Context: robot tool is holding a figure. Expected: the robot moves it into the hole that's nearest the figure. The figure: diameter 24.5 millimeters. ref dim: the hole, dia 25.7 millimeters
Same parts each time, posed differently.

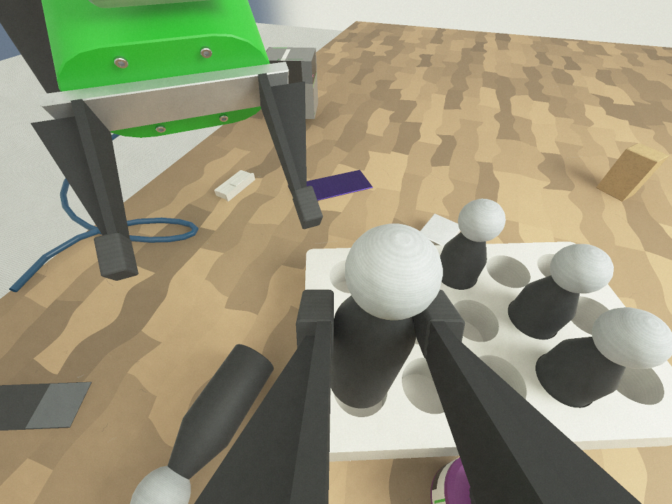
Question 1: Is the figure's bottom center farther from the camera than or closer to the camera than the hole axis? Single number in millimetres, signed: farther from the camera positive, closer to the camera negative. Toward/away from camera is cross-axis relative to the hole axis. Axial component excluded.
-4.7
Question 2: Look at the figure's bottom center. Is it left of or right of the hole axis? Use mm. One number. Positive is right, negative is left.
-1.4
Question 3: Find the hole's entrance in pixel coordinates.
[360, 386]
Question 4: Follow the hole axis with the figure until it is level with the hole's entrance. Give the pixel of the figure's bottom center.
[355, 396]
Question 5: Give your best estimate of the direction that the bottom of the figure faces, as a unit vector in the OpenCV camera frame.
[-0.06, 0.66, 0.75]

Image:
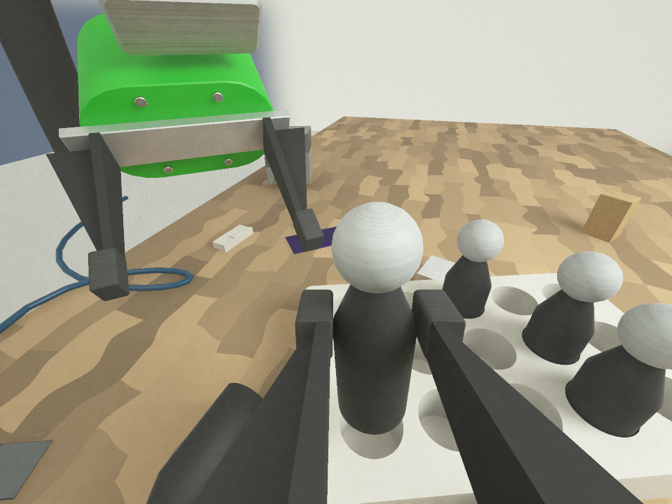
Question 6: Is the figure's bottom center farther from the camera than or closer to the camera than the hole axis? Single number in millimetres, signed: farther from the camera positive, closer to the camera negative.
-1.9
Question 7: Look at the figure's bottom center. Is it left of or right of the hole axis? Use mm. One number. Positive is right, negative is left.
-0.7
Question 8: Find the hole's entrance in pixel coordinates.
[371, 423]
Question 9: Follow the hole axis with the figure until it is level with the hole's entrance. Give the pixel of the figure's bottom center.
[368, 427]
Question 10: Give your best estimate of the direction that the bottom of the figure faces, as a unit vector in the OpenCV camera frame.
[0.05, 0.83, 0.55]

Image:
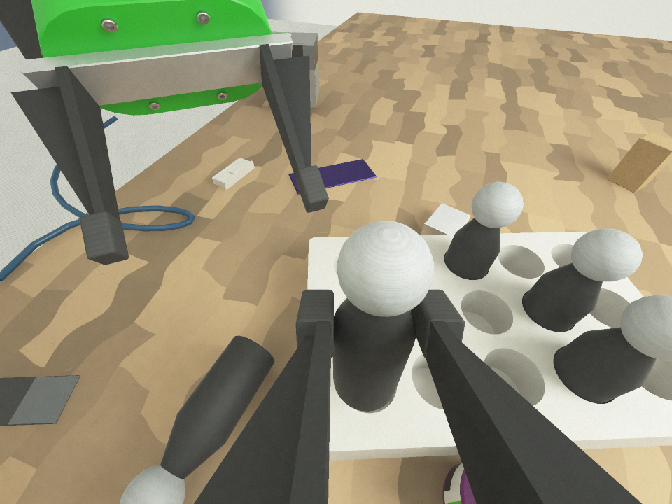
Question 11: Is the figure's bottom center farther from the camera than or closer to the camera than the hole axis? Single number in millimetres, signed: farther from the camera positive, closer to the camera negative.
-4.8
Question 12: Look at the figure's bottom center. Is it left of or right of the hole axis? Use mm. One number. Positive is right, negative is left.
-1.5
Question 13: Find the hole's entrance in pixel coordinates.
[367, 381]
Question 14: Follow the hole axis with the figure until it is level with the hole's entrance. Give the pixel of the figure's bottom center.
[361, 390]
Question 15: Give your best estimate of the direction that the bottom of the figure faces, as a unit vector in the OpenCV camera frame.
[0.00, 0.69, 0.73]

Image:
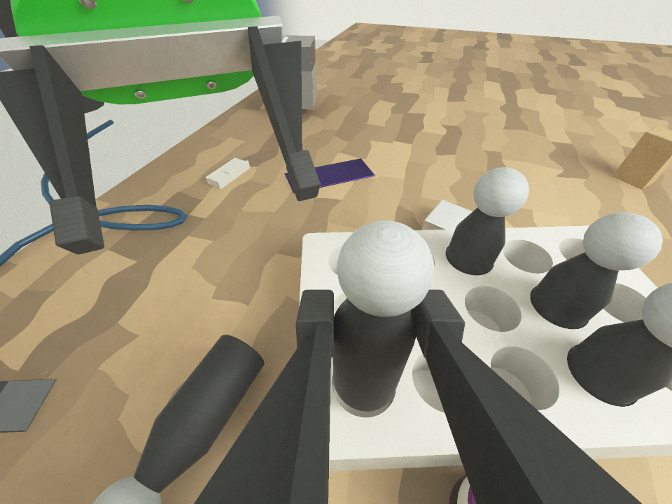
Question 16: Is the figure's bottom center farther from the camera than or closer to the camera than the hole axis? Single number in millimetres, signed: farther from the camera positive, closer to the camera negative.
0.0
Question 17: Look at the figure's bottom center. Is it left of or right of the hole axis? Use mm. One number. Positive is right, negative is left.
0.0
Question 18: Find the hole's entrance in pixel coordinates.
[363, 382]
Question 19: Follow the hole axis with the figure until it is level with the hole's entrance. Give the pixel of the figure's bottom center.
[363, 382]
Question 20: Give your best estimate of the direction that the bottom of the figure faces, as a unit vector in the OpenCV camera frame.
[0.00, 0.69, 0.73]

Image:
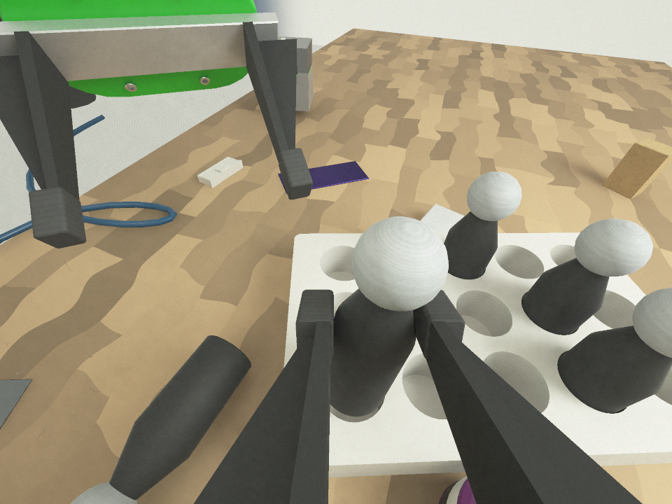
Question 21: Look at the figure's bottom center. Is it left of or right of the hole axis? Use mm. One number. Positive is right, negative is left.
0.0
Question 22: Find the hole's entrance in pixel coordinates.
[352, 386]
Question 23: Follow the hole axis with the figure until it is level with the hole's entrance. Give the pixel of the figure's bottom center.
[352, 386]
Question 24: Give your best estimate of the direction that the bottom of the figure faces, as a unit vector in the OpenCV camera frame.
[-0.12, 0.72, 0.69]
